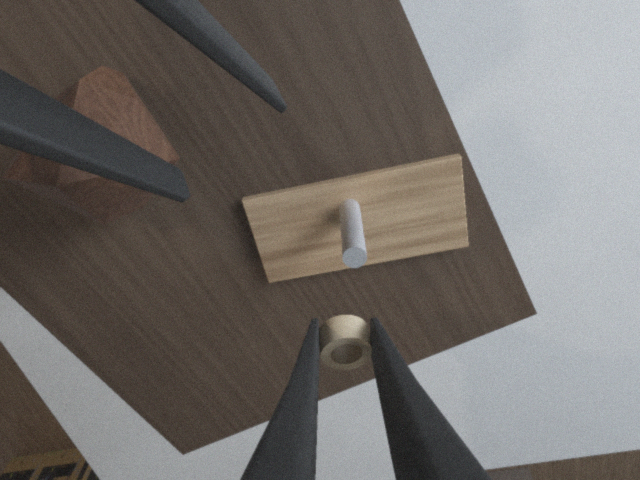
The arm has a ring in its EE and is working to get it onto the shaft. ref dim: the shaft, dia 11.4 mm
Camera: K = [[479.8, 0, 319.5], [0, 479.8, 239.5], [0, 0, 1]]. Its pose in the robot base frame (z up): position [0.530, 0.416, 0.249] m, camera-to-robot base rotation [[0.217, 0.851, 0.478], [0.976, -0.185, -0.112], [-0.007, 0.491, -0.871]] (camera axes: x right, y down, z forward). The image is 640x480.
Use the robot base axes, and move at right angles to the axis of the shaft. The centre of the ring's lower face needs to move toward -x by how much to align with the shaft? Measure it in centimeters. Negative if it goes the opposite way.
0.4

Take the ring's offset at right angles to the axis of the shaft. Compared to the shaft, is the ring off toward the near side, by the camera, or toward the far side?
Toward the far side, 5 mm.

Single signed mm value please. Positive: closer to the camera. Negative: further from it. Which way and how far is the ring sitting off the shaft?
-5

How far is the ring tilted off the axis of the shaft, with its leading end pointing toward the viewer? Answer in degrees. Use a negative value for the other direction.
10.7

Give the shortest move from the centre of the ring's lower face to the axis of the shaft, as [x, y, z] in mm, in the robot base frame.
[-3.7, 7.8, 0.0]

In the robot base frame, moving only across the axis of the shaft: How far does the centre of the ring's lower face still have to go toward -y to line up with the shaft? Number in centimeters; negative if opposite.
-0.8
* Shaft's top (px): (354, 257)
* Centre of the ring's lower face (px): (343, 331)
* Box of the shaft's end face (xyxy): [342, 247, 367, 267]
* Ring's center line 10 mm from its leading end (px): (346, 352)
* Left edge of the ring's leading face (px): (318, 334)
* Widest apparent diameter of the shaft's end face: 25 px
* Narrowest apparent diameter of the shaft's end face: 21 px
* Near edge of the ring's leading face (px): (341, 314)
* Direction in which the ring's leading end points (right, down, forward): [-0.08, -0.64, 0.77]
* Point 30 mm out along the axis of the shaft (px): (358, 295)
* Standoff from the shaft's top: 4.6 cm
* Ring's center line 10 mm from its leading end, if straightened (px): (344, 348)
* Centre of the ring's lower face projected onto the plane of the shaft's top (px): (339, 267)
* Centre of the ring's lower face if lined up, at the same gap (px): (361, 320)
